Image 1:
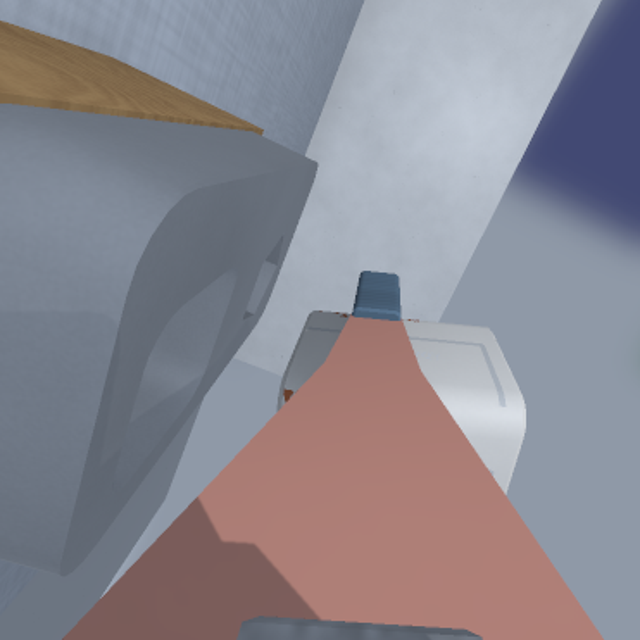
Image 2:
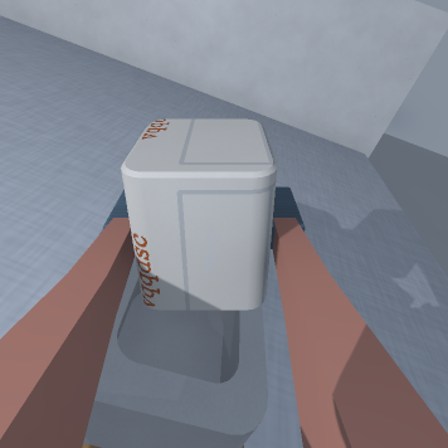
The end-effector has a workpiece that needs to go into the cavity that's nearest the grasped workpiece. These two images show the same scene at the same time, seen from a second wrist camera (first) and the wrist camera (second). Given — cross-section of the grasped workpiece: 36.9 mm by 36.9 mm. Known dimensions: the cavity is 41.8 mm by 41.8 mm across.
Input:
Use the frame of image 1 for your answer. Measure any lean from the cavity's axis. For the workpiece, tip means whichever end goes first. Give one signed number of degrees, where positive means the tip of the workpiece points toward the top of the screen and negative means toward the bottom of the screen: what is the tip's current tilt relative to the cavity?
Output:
-15
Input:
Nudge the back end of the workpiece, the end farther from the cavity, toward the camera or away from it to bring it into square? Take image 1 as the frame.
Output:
Away from it
